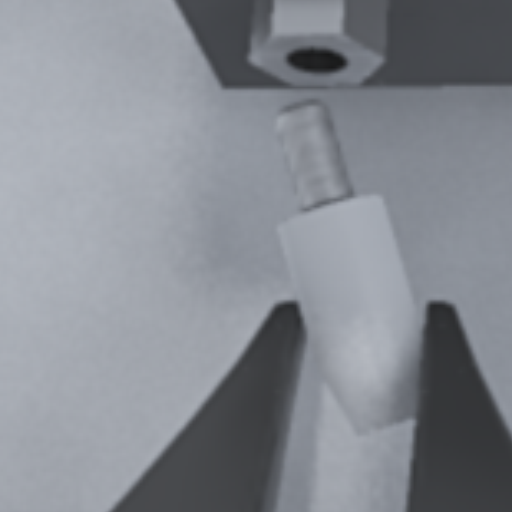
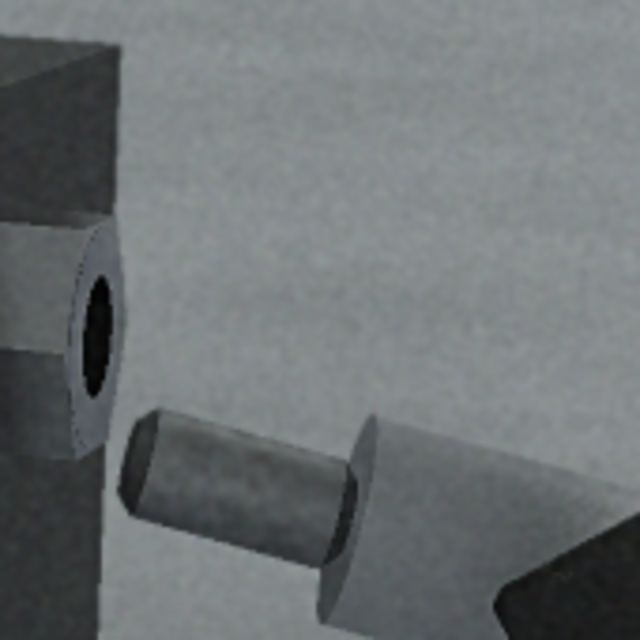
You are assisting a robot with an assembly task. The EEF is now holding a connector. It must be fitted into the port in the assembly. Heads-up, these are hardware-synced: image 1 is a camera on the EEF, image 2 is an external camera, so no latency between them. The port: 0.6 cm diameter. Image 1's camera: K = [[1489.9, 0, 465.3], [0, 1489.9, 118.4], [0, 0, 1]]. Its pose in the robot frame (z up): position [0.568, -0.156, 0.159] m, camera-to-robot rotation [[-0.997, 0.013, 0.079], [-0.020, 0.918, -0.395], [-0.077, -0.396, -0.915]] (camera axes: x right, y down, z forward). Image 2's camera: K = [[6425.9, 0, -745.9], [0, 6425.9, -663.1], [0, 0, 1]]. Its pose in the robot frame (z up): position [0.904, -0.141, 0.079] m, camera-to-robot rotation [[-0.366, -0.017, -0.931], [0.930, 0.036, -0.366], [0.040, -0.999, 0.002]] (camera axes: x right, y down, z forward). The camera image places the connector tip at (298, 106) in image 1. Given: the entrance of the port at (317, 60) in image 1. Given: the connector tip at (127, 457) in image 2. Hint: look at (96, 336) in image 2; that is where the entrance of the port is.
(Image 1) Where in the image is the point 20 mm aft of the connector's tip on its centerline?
(356, 302)
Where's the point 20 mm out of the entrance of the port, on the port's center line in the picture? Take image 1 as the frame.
(303, 261)
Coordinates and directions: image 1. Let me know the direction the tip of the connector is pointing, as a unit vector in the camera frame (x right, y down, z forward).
[-0.29, -0.94, 0.19]
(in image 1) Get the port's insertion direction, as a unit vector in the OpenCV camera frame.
[0.02, -0.92, 0.40]
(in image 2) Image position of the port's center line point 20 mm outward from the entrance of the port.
(502, 375)
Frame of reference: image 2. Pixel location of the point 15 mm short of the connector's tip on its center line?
(427, 541)
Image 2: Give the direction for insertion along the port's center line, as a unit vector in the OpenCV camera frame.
[-0.93, -0.04, 0.37]
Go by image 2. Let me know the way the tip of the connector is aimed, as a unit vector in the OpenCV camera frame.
[-0.96, -0.26, 0.06]
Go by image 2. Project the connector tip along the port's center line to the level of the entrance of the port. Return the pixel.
(79, 452)
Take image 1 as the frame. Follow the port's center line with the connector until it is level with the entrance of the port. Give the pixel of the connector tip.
(300, 84)
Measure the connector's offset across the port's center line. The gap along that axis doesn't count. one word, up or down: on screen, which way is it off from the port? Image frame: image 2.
down
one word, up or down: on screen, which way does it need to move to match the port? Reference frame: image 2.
up
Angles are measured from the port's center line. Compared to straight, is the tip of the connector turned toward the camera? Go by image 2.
Yes
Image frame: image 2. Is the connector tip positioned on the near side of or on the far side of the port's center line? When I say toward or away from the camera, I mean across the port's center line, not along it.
Near side
